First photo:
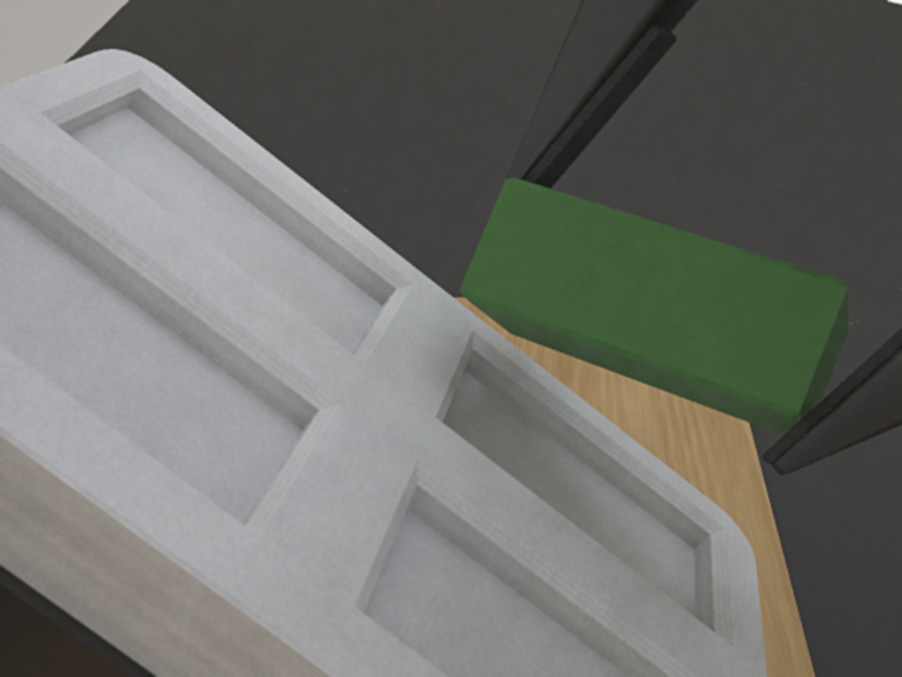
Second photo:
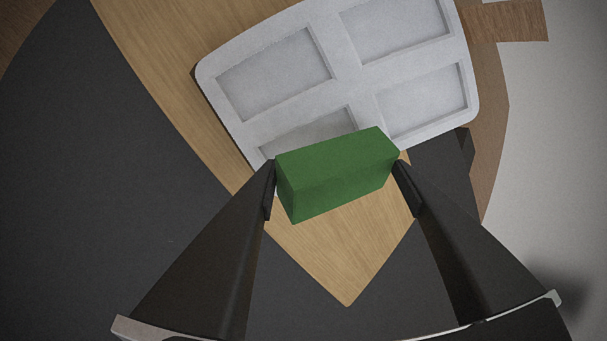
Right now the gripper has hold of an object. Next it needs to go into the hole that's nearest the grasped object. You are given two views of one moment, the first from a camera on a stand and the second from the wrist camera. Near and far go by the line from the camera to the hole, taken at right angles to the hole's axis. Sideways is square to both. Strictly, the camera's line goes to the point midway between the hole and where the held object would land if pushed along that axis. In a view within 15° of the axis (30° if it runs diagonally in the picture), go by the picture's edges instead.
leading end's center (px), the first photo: (633, 370)
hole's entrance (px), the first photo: (594, 478)
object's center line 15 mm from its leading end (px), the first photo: (667, 286)
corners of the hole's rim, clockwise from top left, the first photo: (479, 341), (717, 528), (723, 631), (447, 419)
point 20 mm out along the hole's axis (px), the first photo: (672, 402)
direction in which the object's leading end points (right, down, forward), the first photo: [-0.38, 0.92, -0.07]
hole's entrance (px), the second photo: (311, 150)
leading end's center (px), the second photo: (326, 158)
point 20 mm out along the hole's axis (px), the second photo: (312, 167)
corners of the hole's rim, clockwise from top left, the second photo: (257, 148), (346, 107), (365, 152), (282, 187)
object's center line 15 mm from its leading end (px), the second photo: (341, 180)
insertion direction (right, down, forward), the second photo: [0.02, -0.52, 0.86]
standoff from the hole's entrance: 21.0 mm
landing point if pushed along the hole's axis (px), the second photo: (323, 141)
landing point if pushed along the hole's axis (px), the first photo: (552, 453)

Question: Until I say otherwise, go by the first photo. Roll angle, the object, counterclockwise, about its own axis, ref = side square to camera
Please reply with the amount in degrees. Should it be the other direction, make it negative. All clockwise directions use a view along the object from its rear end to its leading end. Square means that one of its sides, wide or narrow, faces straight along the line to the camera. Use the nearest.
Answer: -13

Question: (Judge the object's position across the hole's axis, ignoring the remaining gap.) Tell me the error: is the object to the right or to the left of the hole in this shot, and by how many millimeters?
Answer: To the left, 8.1 millimeters

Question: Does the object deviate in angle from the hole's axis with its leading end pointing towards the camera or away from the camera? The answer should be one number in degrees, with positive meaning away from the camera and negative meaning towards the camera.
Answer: -26

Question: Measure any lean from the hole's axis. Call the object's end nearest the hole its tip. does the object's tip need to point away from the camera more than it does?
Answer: yes

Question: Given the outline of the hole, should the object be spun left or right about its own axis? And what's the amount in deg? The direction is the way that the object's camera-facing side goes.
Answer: 26 degrees right

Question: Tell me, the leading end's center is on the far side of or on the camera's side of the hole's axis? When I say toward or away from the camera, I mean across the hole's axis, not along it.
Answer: camera's side

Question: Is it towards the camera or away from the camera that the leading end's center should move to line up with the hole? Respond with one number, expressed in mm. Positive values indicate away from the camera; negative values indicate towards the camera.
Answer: +4.7

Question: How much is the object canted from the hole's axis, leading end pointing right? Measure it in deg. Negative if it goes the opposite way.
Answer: +23

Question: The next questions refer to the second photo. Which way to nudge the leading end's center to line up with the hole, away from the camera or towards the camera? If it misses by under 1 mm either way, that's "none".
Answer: away

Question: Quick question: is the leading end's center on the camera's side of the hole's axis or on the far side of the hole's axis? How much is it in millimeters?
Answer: 5.4 mm to the camera's side
